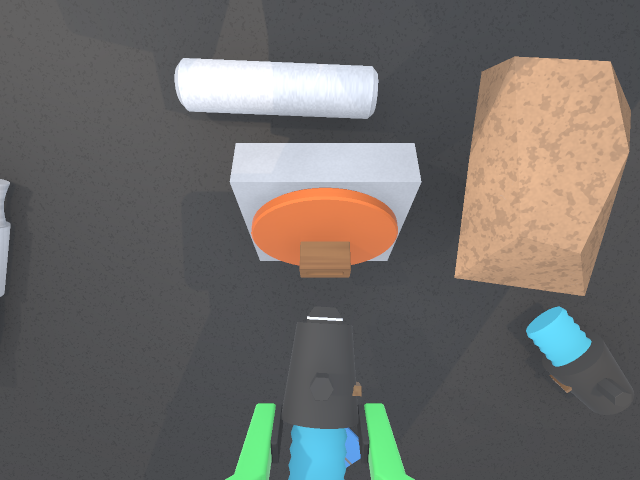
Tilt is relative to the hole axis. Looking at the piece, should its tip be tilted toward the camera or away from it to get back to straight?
away

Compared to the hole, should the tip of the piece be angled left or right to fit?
Left.

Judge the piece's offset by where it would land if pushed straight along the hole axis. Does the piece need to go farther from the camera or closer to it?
Closer to the camera, by 5 mm.

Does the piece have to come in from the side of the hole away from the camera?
Yes
